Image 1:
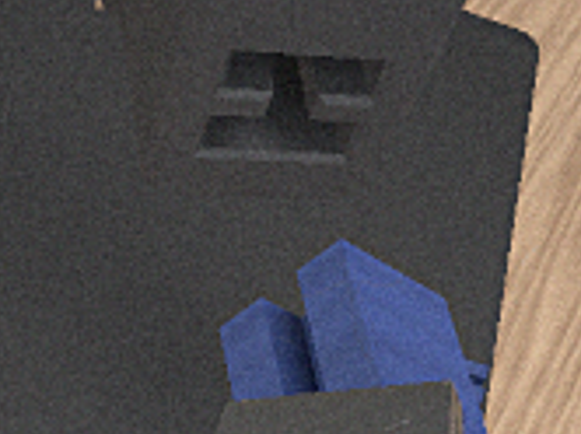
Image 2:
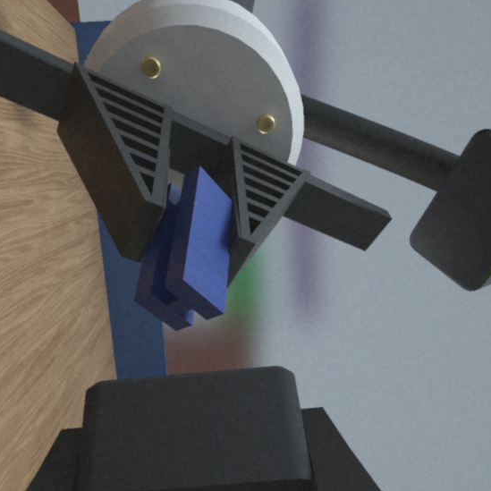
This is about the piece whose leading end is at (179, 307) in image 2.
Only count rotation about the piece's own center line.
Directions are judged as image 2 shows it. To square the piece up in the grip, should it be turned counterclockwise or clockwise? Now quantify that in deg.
Counterclockwise, 27°
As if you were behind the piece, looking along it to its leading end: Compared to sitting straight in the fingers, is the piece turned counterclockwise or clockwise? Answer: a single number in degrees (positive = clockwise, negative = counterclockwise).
-27
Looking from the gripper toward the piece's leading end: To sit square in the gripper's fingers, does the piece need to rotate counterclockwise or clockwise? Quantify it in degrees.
Clockwise, 27°
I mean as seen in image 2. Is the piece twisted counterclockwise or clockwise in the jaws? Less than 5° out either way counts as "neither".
Clockwise
